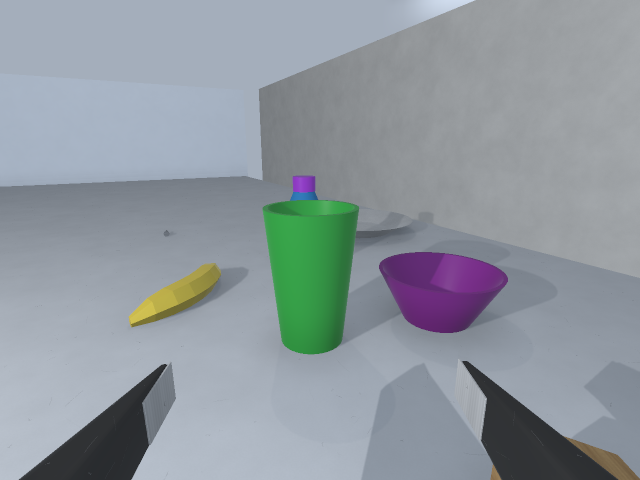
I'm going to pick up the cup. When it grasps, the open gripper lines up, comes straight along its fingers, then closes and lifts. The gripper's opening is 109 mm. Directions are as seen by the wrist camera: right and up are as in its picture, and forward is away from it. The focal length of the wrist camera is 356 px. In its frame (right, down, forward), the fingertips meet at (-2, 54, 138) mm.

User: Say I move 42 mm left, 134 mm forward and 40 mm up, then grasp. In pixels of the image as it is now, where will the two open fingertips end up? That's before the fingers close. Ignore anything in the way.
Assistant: (191, 258) and (334, 257)

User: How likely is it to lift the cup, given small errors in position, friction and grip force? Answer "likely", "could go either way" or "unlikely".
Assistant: unlikely

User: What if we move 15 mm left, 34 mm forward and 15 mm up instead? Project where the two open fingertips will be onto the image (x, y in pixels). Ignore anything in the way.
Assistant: (170, 321) and (397, 319)

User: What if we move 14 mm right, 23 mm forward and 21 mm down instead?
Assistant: (227, 406) and (468, 403)

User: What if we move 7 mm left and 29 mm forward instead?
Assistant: (183, 355) and (417, 353)

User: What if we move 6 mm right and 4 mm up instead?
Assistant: (189, 369) and (471, 366)
